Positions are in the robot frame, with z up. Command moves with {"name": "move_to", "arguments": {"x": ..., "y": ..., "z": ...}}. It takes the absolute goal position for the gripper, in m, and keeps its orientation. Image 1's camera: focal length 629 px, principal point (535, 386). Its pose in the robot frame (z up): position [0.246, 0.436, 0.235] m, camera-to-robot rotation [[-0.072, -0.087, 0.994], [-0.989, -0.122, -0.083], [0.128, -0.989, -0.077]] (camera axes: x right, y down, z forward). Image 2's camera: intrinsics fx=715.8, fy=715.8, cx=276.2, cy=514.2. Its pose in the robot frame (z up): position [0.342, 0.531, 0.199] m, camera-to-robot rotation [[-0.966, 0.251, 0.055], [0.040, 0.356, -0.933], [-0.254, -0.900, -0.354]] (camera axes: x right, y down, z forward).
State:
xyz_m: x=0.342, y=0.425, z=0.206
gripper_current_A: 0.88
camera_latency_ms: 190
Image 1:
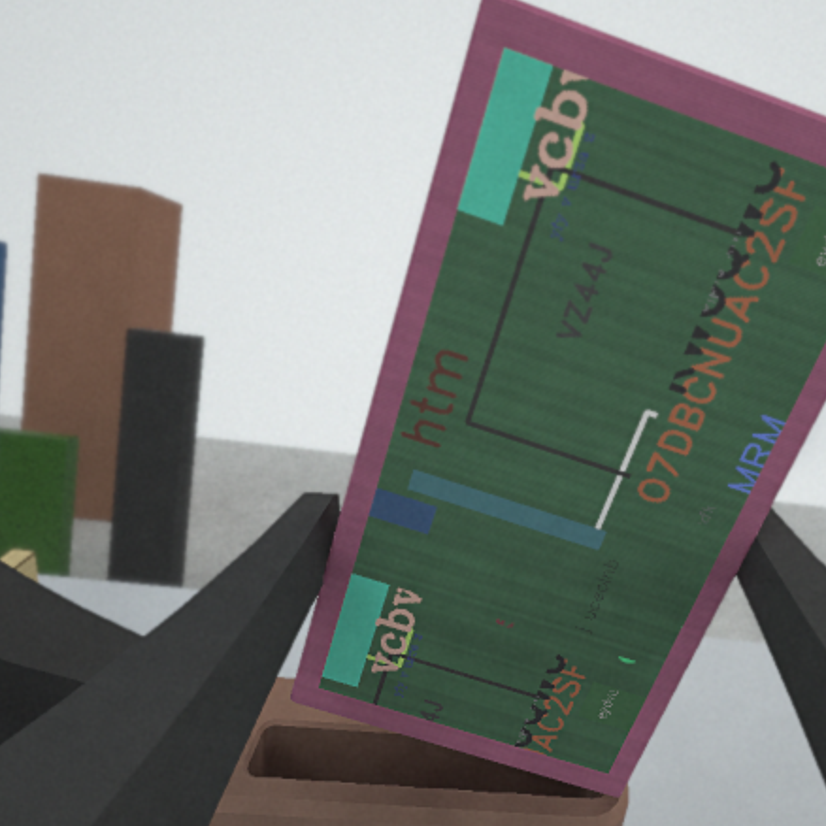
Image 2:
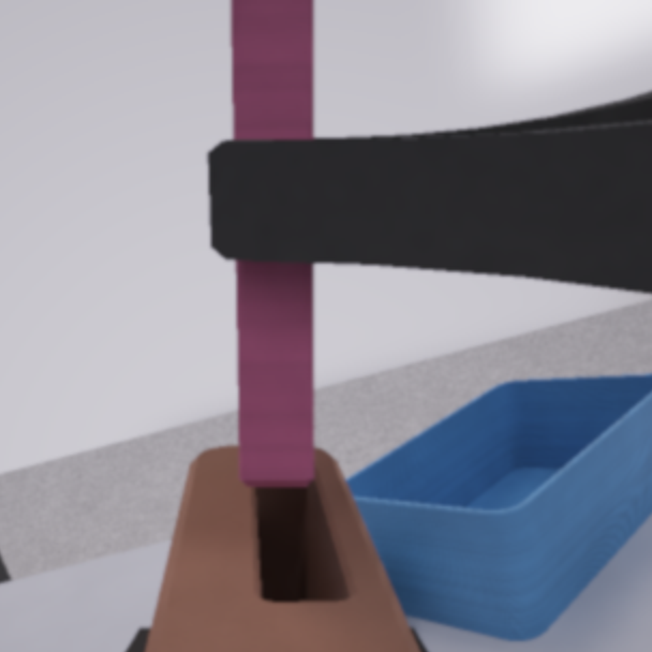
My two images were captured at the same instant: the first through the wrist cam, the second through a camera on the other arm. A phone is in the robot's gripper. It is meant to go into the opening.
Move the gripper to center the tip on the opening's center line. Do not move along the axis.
{"name": "move_to", "arguments": {"x": 0.341, "y": 0.429, "z": 0.206}}

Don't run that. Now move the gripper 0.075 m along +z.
{"name": "move_to", "arguments": {"x": 0.342, "y": 0.425, "z": 0.281}}

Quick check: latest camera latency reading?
190 ms
